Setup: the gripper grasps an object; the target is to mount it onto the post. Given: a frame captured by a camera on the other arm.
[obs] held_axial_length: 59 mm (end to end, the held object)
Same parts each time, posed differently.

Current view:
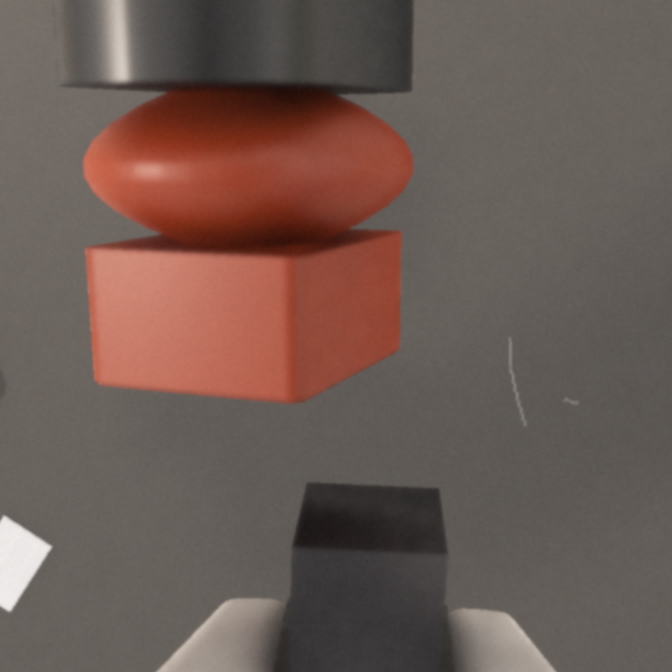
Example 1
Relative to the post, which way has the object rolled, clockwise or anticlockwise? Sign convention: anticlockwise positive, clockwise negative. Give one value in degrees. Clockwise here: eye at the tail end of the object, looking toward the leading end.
-20

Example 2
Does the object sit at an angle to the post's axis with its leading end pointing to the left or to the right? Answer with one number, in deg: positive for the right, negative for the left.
2

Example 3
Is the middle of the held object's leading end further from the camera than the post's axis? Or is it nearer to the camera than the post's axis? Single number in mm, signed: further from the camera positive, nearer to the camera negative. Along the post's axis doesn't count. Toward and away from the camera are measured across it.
4.4

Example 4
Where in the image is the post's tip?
(371, 515)

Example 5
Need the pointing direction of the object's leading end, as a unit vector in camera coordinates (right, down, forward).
[0.00, 0.95, 0.30]

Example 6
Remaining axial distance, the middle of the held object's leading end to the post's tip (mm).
10.2 mm

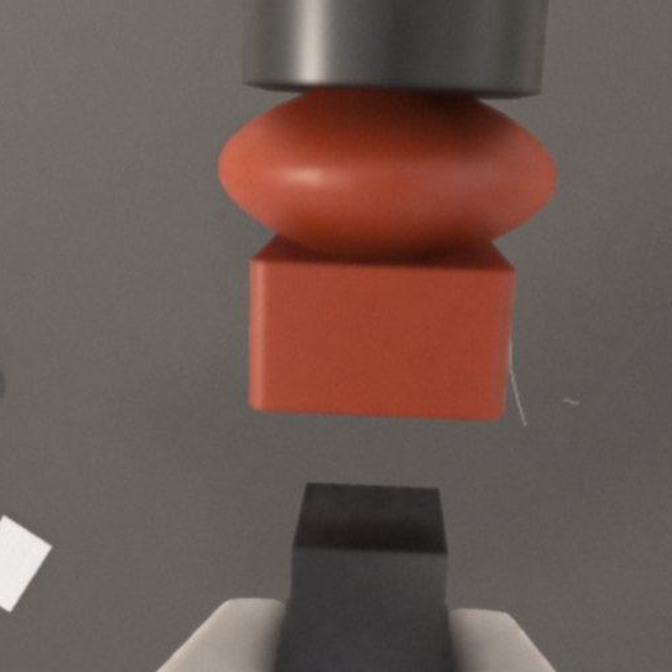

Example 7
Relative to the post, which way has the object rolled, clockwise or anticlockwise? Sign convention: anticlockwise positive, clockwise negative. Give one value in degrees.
0

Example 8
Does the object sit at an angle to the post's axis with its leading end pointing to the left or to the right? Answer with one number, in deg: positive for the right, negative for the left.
0

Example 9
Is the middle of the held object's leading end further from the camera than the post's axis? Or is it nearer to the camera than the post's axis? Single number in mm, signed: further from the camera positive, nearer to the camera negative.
0.0

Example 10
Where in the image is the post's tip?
(371, 515)

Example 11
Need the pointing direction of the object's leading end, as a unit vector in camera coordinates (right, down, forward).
[-0.03, 0.95, 0.31]

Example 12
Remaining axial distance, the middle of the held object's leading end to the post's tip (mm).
10.2 mm

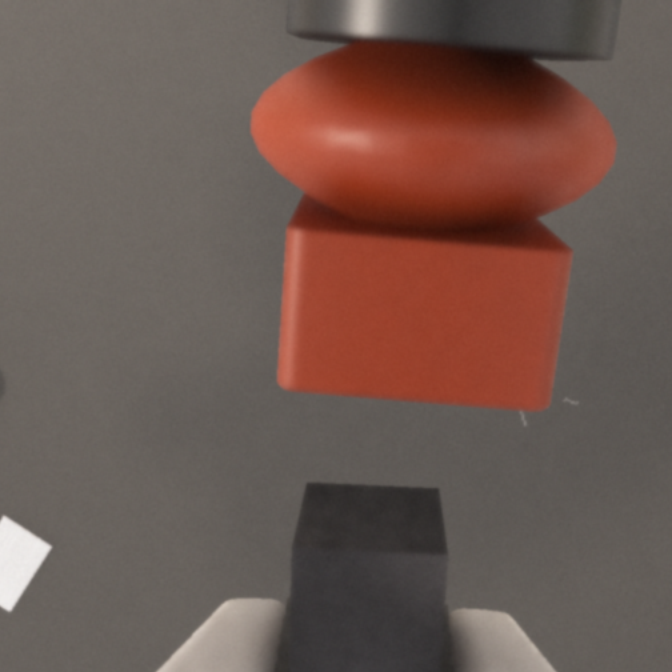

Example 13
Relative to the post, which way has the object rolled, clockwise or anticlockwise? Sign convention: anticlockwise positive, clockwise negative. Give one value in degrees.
1

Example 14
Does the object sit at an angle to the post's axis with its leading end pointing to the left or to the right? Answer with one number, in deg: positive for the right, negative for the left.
-3

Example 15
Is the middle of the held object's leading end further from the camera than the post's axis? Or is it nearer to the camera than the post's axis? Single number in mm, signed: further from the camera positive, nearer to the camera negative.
-4.3

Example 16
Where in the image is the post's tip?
(371, 515)

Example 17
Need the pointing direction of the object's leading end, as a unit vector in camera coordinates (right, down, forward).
[-0.08, 0.93, 0.35]

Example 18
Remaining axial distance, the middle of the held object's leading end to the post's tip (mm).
12.8 mm

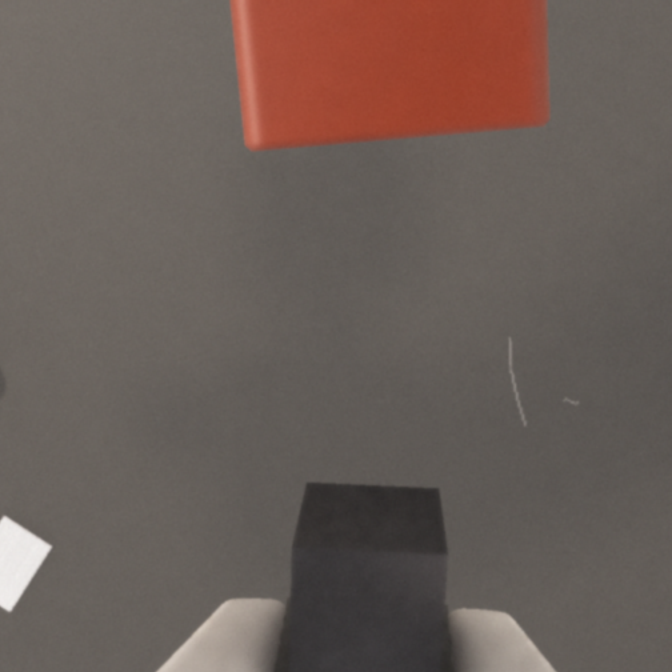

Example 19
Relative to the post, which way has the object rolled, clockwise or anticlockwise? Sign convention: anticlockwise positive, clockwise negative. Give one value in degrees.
-1

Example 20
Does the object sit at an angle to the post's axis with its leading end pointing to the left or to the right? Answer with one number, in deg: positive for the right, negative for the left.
7

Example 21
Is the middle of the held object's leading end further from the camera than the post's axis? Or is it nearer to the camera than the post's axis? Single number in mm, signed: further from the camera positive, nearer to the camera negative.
-6.9

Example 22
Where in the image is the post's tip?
(371, 515)

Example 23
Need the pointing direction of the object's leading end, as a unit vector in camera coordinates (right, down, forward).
[0.08, 0.95, 0.31]

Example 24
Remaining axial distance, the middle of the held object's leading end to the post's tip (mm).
27.4 mm

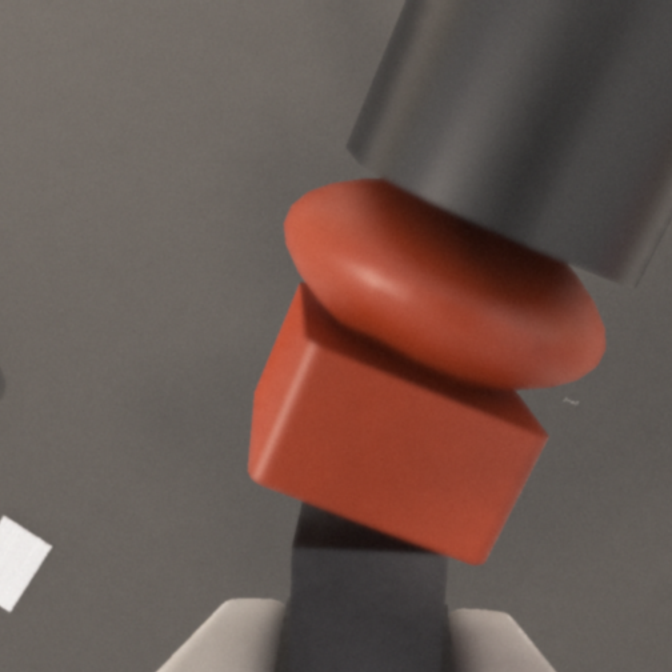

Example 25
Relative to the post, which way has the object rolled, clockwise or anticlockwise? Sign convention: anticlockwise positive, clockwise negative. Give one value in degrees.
6

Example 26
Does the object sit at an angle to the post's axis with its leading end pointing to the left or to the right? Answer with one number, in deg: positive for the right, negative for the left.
-21

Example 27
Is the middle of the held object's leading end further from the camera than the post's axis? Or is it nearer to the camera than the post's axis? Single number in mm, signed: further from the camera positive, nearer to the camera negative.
-3.2

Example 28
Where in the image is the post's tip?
(371, 515)

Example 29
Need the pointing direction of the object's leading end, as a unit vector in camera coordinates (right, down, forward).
[-0.39, 0.87, 0.30]

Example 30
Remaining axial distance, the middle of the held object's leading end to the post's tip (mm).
4.4 mm

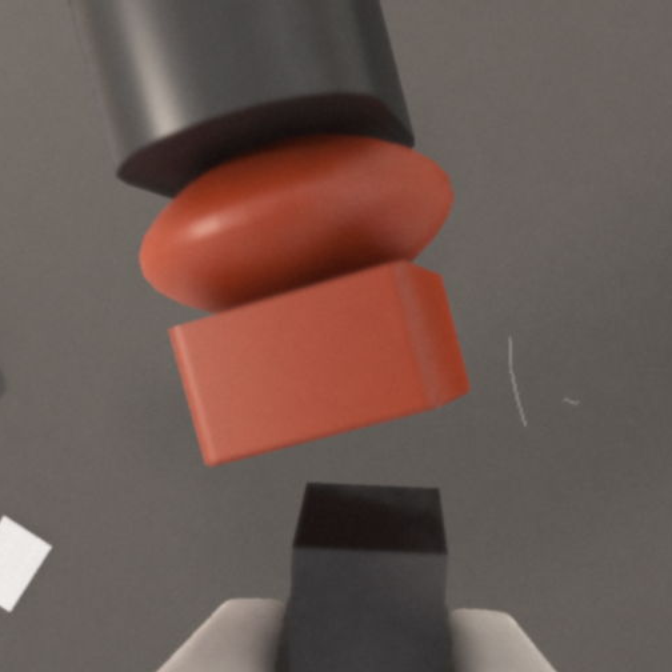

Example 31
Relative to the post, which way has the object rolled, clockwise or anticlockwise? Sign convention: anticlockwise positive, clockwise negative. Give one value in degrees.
-9

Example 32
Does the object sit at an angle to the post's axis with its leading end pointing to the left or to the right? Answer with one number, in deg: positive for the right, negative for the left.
17

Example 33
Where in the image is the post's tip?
(371, 515)

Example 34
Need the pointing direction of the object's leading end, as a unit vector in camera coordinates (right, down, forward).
[0.26, 0.96, 0.07]

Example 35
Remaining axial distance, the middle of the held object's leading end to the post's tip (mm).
6.9 mm

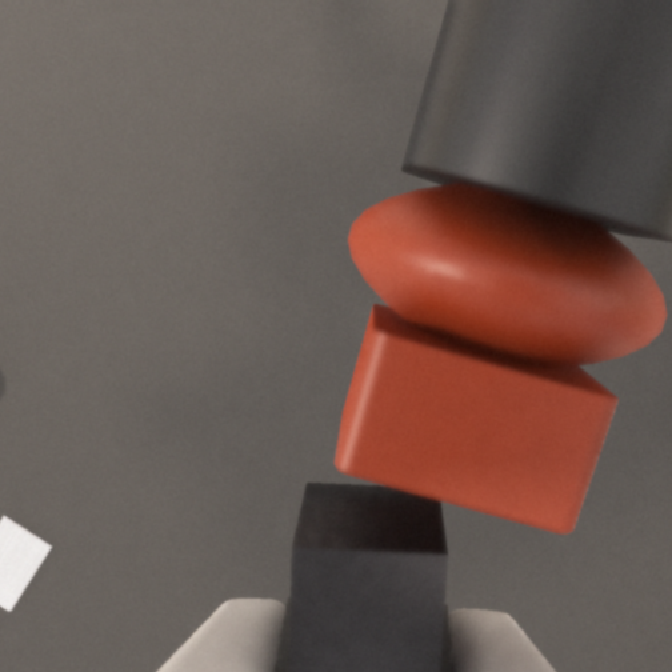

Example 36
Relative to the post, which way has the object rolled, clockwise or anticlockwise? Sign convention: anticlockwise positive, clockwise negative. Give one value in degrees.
0

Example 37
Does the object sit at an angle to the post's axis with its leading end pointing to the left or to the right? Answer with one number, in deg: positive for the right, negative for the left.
-13

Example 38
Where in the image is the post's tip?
(371, 515)

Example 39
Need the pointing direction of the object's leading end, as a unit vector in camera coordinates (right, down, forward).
[-0.27, 0.93, 0.24]

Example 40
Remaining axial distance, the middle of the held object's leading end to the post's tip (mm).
3.8 mm

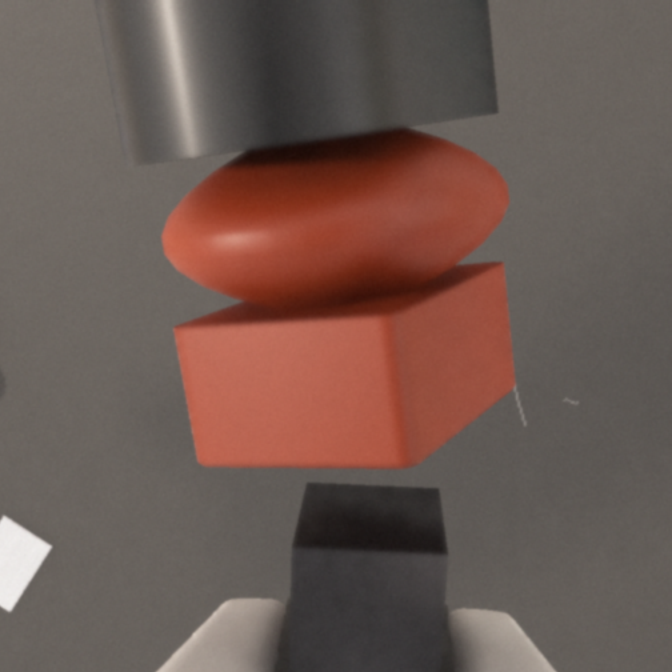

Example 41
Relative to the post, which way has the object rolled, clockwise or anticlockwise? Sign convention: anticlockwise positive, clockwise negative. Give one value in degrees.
-24

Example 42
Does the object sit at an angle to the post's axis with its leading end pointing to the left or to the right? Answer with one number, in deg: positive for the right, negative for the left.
10

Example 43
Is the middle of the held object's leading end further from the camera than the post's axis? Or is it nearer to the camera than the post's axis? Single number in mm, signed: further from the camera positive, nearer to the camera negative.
-1.6

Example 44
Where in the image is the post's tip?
(371, 515)

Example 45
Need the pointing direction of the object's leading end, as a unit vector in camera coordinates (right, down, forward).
[0.14, 0.95, 0.29]

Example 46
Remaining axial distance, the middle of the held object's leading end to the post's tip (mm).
7.5 mm
